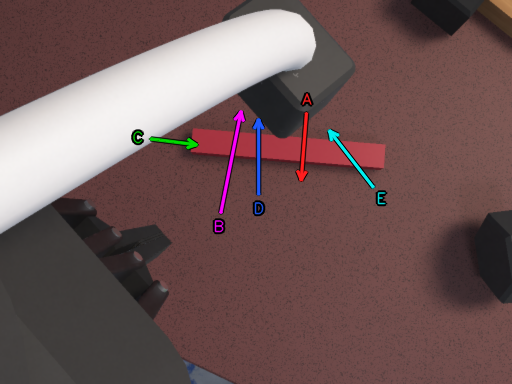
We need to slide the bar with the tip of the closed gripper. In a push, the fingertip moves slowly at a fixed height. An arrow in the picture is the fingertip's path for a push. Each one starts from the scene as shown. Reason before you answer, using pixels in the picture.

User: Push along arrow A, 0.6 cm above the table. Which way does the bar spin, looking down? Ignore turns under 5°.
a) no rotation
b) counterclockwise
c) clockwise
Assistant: Center of mass: (287, 149)
Path: (306, 113) to (301, 179)
Looking along the push, its line passes 1.4 cm left of the center of mass.
Pushing on the left turns it clockwise.
Answer: c

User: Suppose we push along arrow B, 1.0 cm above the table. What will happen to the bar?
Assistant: Center of mass: (287, 149)
Path: (220, 212) to (240, 111)
Looking along the push, its line passes 4.5 cm left of the center of mass.
Pushing on the left turns it clockwise.
Answer: It slides, and turns clockwise by about 30° (seen from above).
